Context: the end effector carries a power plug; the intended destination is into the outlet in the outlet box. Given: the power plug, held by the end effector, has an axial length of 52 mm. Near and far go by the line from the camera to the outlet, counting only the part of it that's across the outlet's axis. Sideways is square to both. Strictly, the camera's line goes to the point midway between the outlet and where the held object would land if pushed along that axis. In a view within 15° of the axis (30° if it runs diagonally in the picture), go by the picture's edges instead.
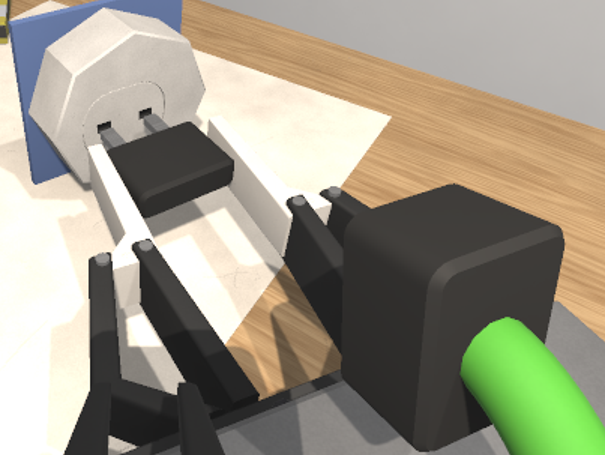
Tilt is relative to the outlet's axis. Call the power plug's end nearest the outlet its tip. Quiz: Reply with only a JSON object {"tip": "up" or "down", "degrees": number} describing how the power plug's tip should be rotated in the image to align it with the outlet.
{"tip": "down", "degrees": 2}
